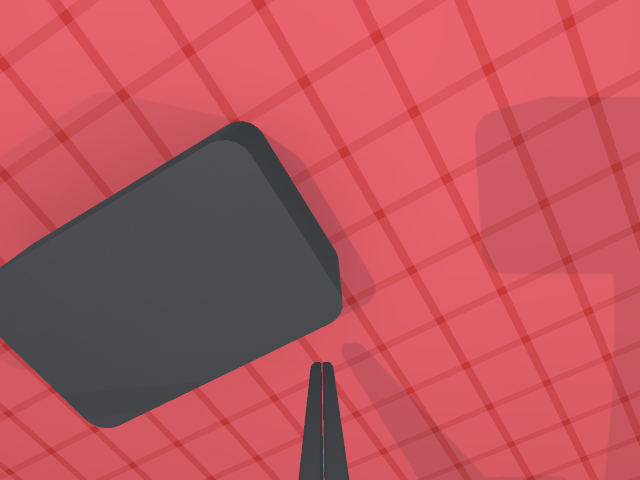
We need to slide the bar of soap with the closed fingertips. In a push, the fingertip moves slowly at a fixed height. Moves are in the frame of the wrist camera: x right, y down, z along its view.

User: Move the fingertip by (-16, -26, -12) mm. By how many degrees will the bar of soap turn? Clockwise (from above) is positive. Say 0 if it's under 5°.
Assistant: -18

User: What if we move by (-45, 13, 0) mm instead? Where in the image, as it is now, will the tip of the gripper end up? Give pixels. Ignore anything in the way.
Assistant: (168, 409)
